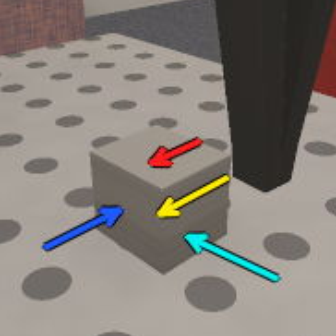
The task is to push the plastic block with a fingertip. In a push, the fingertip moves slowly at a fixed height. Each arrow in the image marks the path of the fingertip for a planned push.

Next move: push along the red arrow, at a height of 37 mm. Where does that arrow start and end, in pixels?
From (198, 141) to (152, 162)

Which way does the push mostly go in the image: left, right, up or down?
left

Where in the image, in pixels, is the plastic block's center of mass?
(159, 194)

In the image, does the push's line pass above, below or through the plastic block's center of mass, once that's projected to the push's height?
Above it

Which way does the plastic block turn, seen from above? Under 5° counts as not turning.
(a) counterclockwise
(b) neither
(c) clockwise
a
